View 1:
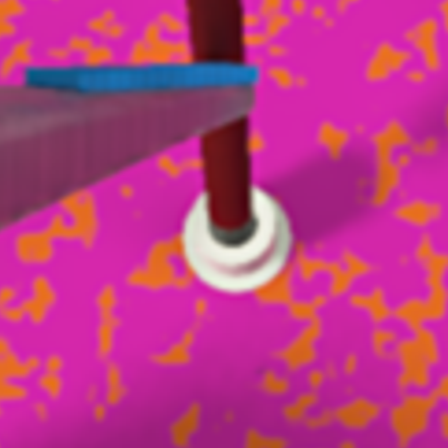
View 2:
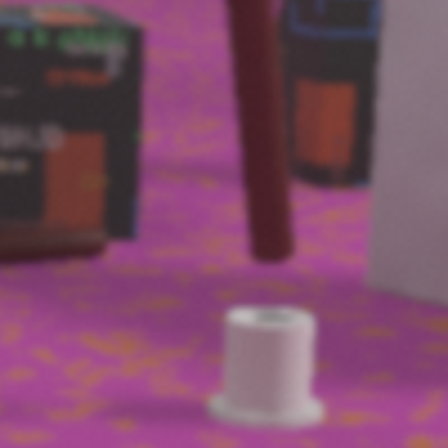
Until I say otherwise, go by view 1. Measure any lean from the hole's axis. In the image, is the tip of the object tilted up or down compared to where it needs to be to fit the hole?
down
